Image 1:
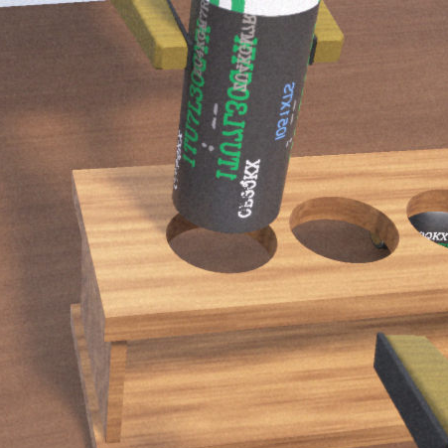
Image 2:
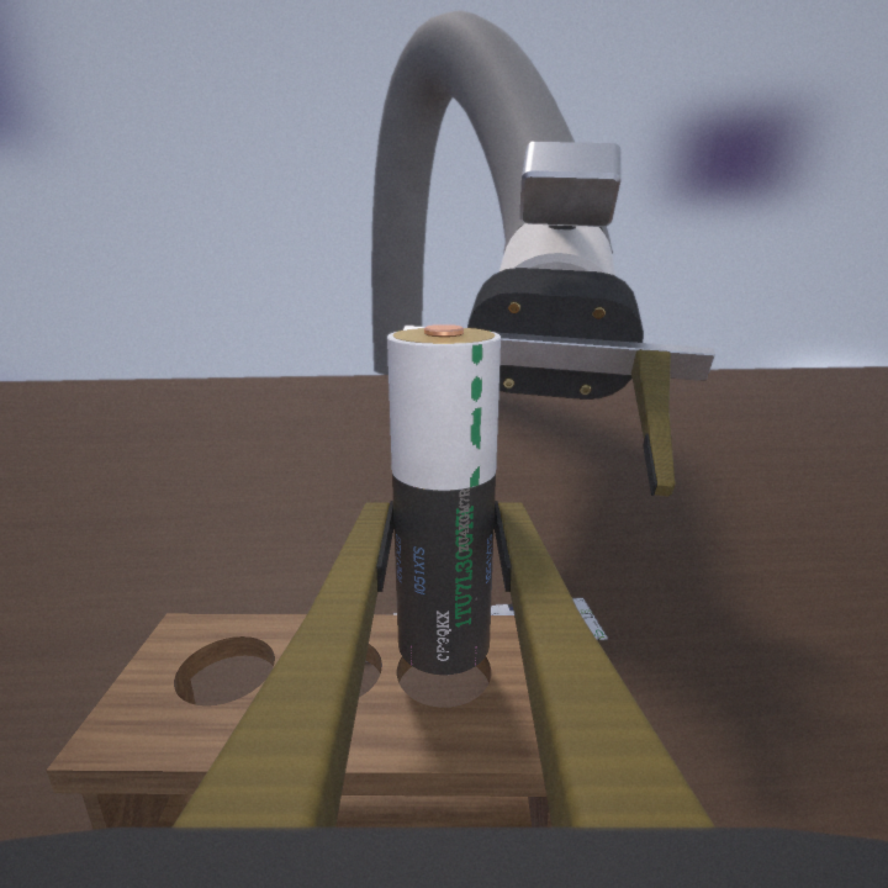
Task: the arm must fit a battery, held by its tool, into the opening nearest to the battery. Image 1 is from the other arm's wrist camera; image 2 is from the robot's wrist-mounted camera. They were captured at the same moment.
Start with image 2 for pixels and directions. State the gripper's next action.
Move the battery 1 mm away from the camera. Then slide it straight in.
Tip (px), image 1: (225, 201)
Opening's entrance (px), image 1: (221, 237)
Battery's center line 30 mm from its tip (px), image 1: (246, 61)
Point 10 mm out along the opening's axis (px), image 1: (227, 196)
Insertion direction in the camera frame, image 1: [-0.05, 0.78, 0.62]
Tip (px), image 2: (444, 642)
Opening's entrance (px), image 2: (444, 669)
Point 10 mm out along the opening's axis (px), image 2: (443, 634)
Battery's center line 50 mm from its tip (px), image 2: (444, 436)
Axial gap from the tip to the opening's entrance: 8 mm
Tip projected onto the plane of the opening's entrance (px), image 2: (444, 671)
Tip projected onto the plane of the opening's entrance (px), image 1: (220, 235)
